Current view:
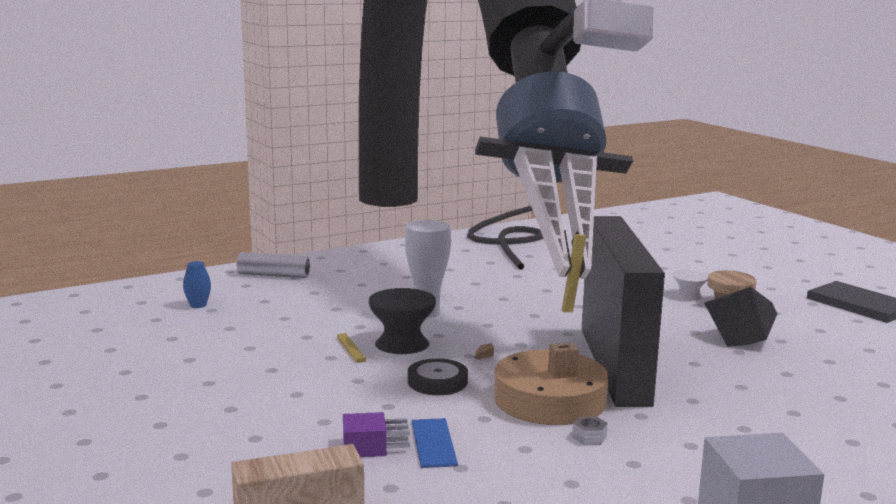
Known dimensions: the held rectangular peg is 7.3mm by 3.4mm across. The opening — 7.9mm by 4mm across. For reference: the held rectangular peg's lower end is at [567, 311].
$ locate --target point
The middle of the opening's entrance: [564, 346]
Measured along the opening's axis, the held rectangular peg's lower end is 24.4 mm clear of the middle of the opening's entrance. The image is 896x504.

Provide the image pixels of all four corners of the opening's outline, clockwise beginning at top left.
[557, 346], [568, 344], [570, 347], [559, 348]

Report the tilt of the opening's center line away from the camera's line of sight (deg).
68°

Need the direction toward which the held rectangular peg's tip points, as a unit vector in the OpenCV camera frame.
[-0.14, 0.97, 0.19]

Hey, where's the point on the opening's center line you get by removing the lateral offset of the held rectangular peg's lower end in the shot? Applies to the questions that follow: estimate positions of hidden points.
[565, 312]

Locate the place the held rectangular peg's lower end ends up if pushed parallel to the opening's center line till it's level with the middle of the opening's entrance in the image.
[565, 345]

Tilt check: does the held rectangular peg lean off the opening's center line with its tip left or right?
left

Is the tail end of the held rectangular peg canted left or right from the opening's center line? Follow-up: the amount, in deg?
right, 7°

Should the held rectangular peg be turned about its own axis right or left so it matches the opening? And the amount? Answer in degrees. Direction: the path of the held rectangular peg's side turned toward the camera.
Hard to tell from this view: somewhere between 40° left and 2° right. I'd look again from closer, or from another side.

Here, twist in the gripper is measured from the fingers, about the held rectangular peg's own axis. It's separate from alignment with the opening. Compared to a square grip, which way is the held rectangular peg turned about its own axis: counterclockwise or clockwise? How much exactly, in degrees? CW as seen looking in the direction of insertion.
Hard to tell from this view: probably between 0° and 42° counterclockwise. A closer look or another angle would help.

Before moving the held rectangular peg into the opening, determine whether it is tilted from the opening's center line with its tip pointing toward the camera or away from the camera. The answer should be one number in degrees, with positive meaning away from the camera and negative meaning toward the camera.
-7

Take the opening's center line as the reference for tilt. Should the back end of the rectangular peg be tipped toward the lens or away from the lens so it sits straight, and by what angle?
Toward the lens, 7°

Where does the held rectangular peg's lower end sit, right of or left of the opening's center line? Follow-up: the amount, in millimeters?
right, 0.8 mm
